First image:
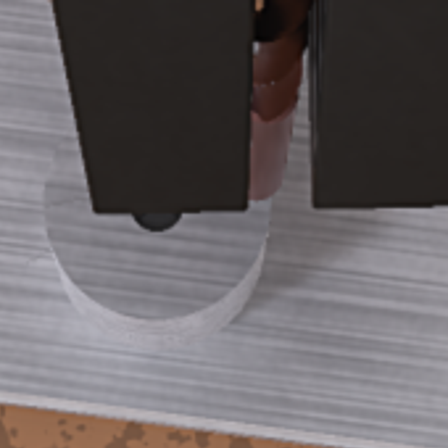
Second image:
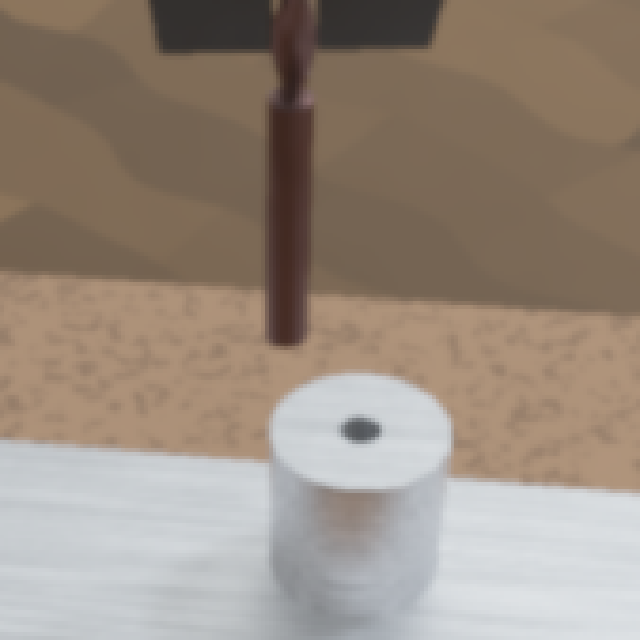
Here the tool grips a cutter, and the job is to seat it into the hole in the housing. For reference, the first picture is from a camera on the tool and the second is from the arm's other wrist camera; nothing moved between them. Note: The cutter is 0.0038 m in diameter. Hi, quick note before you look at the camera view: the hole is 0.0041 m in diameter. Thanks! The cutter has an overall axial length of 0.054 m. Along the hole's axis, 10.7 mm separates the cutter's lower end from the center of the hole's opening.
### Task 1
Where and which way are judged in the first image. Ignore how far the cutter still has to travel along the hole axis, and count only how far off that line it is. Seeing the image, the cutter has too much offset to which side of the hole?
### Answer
The right
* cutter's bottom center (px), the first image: (256, 174)
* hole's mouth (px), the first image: (156, 203)
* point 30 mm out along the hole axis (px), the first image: (150, 109)
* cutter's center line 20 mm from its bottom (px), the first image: (265, 106)
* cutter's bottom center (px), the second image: (286, 338)
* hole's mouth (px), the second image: (360, 430)
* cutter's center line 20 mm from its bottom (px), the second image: (289, 142)
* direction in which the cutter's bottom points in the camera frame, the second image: [0.04, 0.71, 0.70]
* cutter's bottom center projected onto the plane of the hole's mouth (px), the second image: (284, 430)
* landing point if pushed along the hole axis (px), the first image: (252, 203)

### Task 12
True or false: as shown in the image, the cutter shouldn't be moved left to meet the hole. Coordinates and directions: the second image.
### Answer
True

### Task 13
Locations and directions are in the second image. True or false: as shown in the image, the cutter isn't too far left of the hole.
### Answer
False

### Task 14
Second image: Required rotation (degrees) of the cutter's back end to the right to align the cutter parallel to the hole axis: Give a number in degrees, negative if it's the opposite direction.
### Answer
0
